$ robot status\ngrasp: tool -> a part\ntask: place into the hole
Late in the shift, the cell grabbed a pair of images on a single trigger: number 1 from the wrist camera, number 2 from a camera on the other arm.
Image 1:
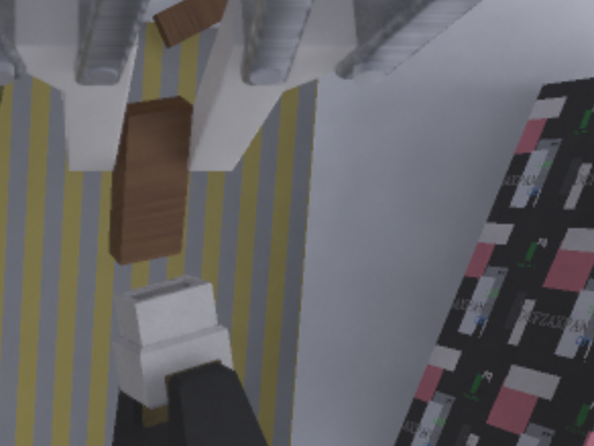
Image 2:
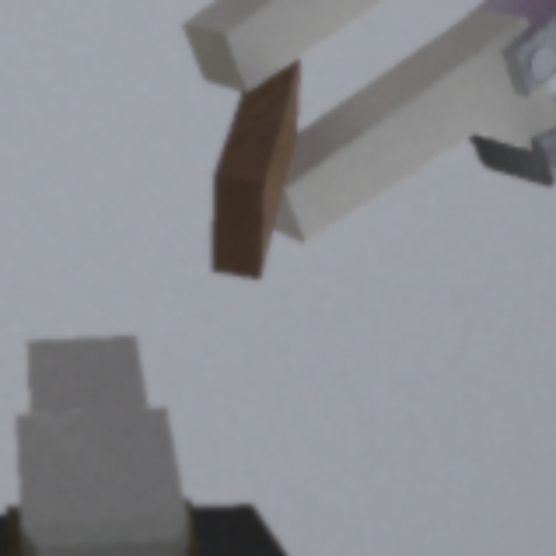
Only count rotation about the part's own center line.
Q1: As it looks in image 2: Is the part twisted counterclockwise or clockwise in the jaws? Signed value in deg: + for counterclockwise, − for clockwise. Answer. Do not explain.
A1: -21

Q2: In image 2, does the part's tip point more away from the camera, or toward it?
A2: toward
